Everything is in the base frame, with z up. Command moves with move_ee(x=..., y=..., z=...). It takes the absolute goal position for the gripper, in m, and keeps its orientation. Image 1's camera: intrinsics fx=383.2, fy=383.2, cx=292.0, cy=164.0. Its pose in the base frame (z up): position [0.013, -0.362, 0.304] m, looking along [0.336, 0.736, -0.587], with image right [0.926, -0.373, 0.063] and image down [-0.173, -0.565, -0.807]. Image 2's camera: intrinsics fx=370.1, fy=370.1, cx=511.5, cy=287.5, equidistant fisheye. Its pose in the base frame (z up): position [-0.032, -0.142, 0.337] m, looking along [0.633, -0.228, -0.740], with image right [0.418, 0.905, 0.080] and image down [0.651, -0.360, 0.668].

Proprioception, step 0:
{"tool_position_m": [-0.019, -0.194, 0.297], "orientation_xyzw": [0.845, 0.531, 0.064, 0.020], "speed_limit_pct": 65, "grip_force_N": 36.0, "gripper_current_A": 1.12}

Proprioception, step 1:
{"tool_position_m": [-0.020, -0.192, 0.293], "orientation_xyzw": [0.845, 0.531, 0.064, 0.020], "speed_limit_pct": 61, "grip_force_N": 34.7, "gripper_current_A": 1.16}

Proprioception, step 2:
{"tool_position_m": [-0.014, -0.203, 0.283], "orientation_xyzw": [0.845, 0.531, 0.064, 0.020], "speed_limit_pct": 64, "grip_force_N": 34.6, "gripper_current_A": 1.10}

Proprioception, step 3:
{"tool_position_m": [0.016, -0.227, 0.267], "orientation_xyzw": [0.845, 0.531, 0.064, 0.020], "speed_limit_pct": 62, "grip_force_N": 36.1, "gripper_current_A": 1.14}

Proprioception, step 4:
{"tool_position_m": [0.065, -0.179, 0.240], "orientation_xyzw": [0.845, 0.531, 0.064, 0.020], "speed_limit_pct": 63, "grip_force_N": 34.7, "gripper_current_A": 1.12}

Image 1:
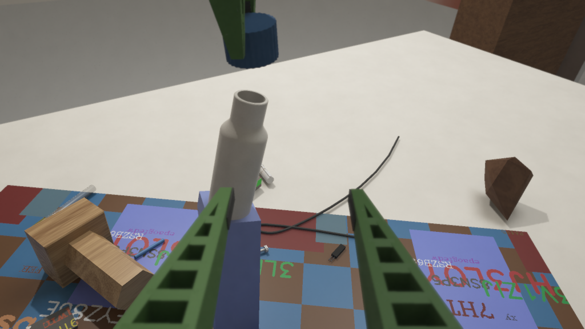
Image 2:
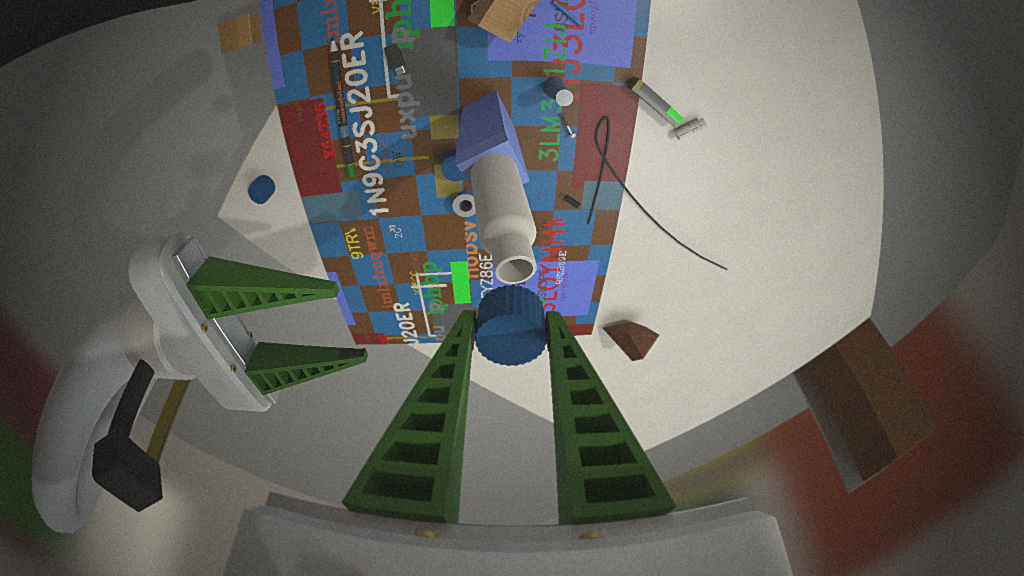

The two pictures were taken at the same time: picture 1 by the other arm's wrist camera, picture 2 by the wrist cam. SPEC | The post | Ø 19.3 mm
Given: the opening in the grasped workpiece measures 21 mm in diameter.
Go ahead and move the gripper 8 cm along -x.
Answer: move_ee(x=-0.015, y=-0.179, z=0.240)
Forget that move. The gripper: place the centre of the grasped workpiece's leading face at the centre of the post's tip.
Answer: move_ee(x=0.066, y=-0.175, z=0.216)
